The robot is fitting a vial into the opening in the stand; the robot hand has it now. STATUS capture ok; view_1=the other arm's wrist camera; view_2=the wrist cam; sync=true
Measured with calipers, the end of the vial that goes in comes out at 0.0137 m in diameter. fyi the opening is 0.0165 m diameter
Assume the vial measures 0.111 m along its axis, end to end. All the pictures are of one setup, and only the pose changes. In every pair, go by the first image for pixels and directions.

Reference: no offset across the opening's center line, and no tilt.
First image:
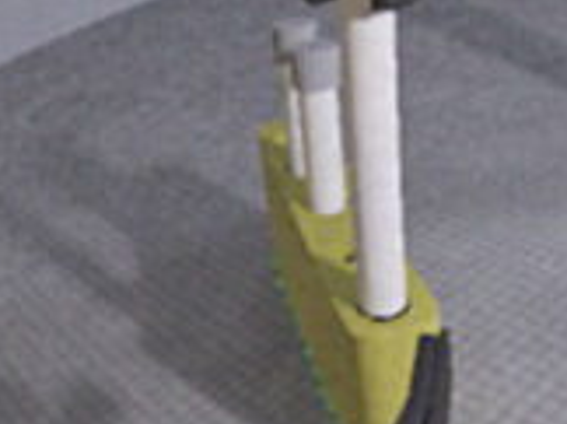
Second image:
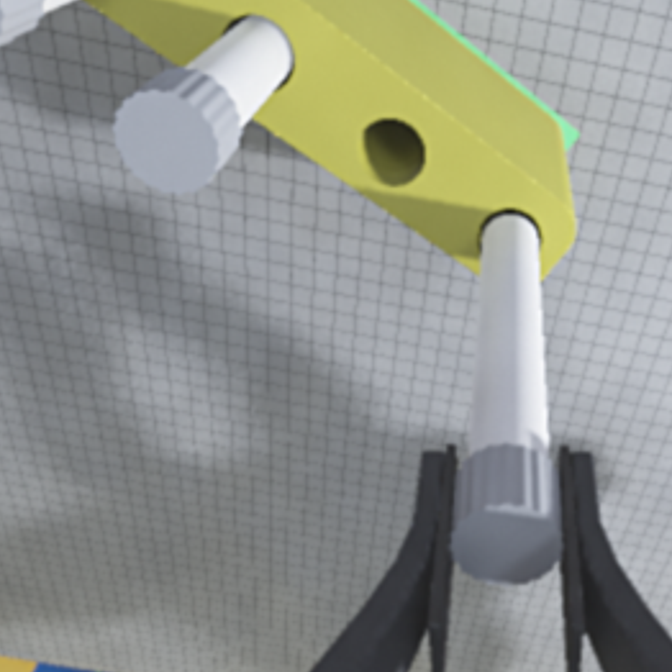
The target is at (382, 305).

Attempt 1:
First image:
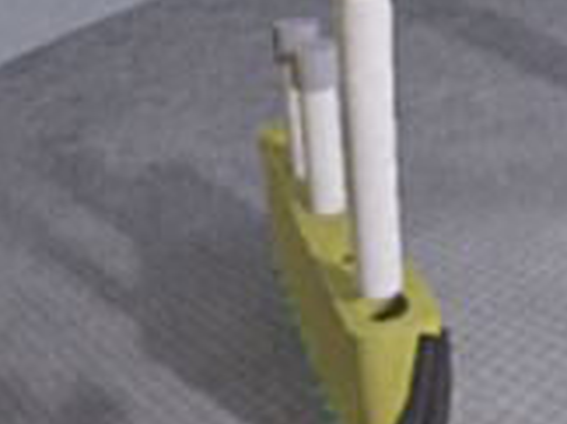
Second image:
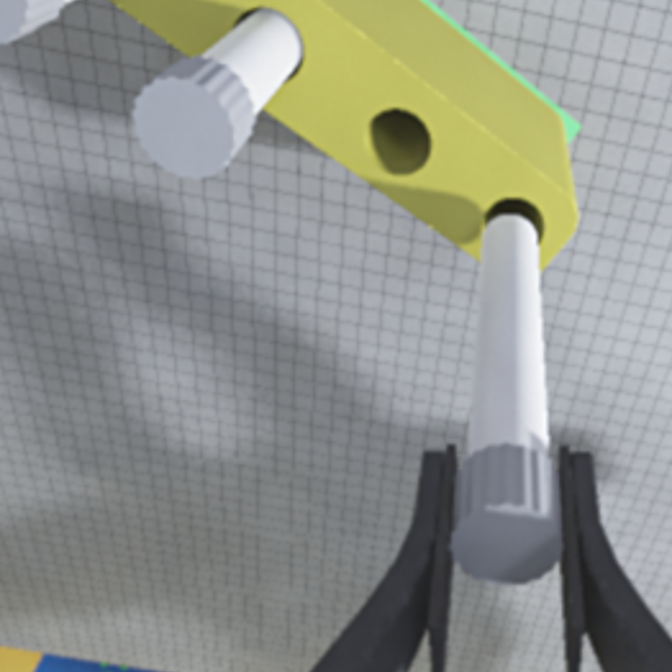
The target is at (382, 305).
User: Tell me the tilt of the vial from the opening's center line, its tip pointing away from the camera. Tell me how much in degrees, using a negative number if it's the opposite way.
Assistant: 0.0

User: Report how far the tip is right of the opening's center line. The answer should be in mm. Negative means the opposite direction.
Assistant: -1.0

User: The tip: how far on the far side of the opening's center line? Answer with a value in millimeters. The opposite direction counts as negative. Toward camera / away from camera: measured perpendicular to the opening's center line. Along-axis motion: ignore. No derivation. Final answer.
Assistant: 0.4

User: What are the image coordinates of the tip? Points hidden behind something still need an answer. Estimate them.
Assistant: (378, 286)

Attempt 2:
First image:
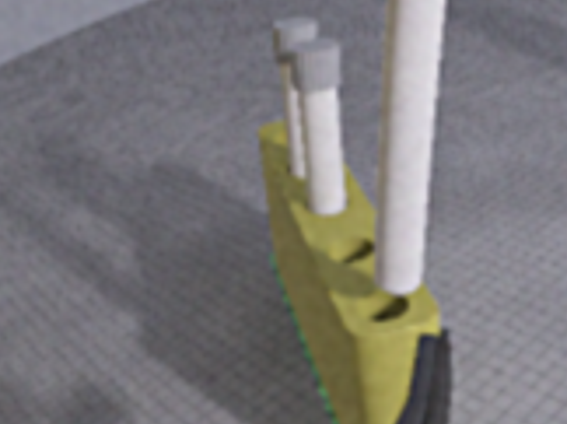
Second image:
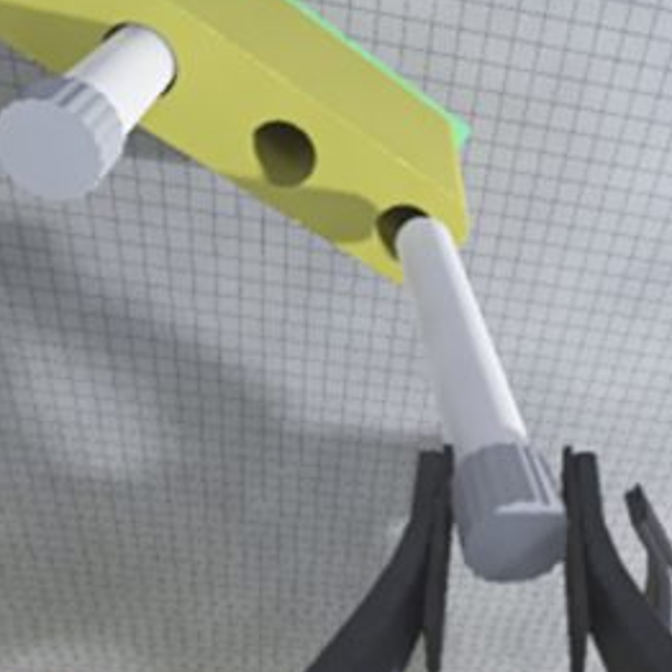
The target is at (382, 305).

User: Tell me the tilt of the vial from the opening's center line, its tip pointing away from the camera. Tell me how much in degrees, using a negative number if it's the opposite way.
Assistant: 3.7

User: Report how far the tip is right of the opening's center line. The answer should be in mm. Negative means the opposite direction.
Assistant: 4.7

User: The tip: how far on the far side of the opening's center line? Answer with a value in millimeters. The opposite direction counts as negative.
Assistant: -1.4

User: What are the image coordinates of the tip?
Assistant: (396, 280)

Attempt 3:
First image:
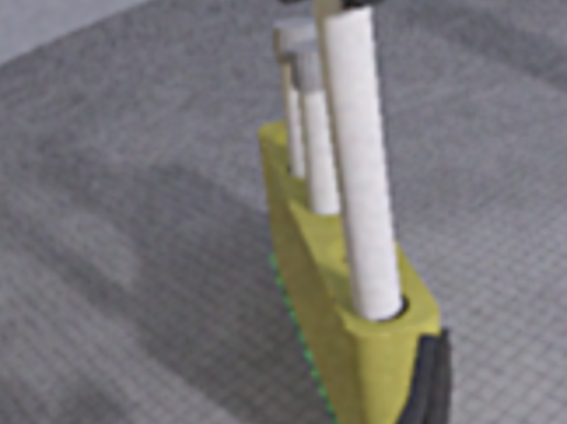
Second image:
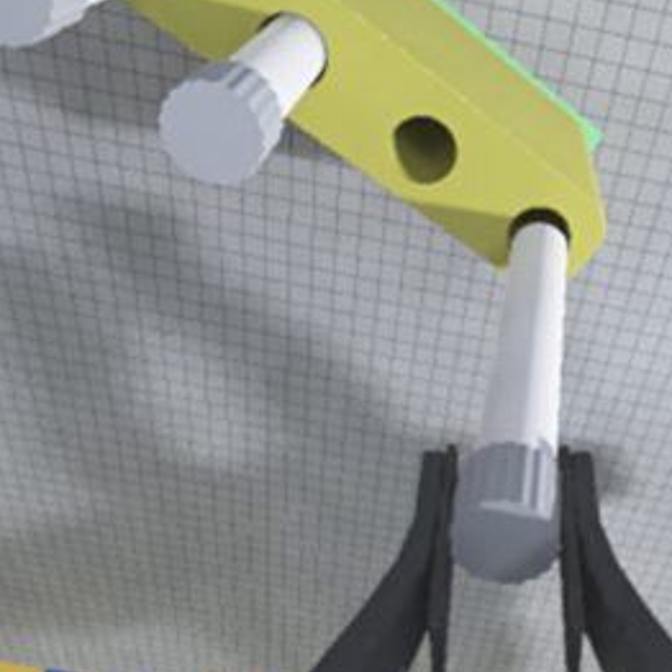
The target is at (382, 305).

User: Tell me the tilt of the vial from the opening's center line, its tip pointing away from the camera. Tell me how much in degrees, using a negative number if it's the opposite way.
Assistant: -3.0

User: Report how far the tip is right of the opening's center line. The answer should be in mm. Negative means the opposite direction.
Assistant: -1.5

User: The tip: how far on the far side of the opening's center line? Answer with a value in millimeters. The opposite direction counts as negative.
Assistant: -2.1

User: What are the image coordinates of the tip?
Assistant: (377, 308)

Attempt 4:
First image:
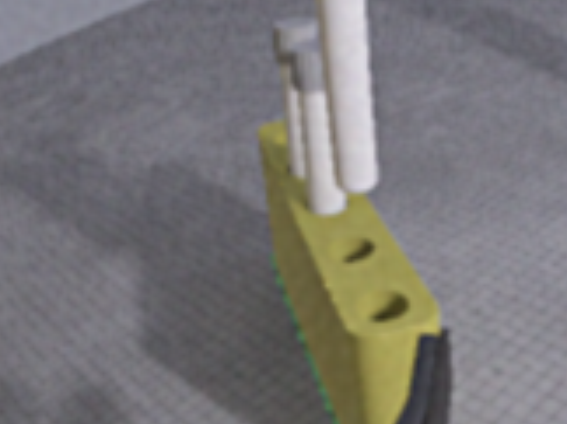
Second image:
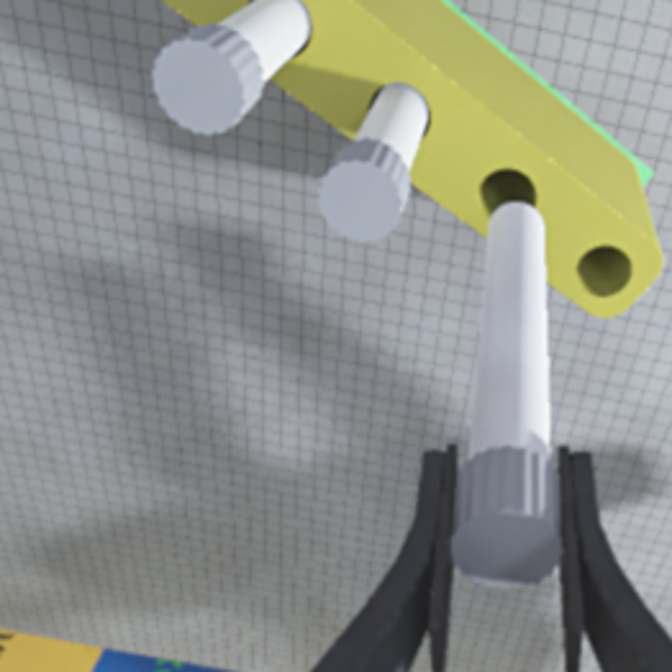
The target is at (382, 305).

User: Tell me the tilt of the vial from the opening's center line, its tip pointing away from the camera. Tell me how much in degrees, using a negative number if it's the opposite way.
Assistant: 2.3

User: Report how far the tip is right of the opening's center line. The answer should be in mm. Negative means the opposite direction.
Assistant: -5.4

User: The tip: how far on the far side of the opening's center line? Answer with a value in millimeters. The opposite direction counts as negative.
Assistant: 34.1

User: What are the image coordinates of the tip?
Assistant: (355, 183)

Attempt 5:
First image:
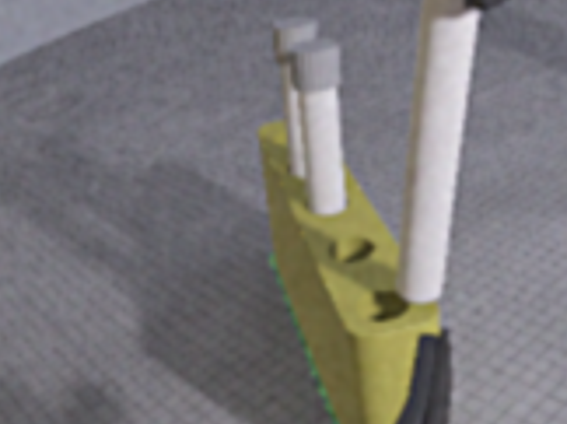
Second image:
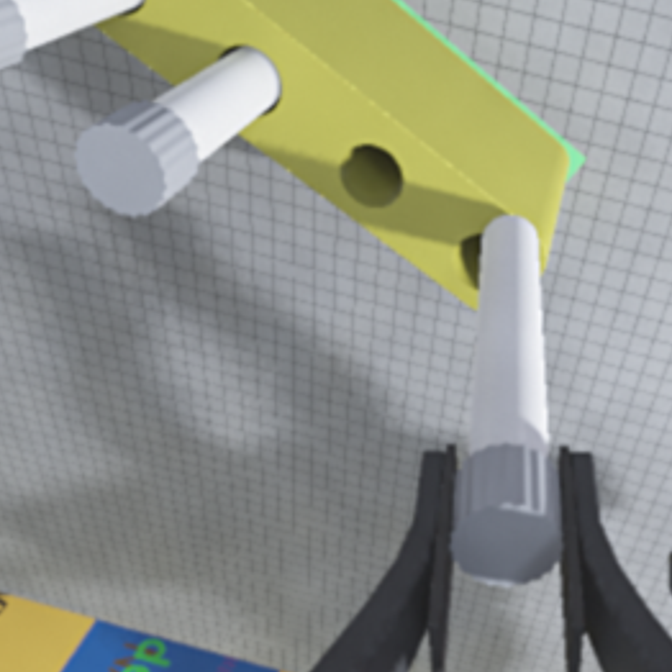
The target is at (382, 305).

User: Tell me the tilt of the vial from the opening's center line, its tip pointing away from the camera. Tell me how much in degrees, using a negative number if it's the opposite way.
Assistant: 4.2

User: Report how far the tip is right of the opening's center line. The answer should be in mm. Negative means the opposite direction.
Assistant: 11.0

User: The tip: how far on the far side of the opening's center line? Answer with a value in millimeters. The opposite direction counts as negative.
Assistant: 2.6

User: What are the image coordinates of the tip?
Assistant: (418, 289)
